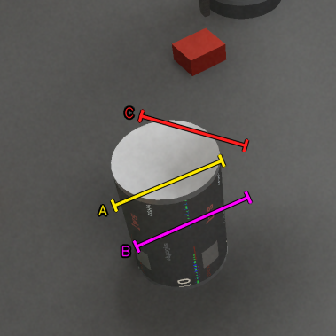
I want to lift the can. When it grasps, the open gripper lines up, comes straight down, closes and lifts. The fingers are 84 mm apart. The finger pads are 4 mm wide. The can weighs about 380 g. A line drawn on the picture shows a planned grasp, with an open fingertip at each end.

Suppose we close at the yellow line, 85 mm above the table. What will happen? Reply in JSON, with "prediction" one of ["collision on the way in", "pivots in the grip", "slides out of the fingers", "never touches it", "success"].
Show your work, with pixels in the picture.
Open fingertips: [114, 205] and [221, 160]
Way in: clear.
The fingers overlap it by 25 mm from their tips.
Width at the pads: 73 mm
Once gripped, the pads press on it head-on.
Weight: about 380 g
Center of mass: [174, 208], 0 mm horizontally from the middle of where it's gripped
The pads can hold that.
Answer: {"prediction": "success"}
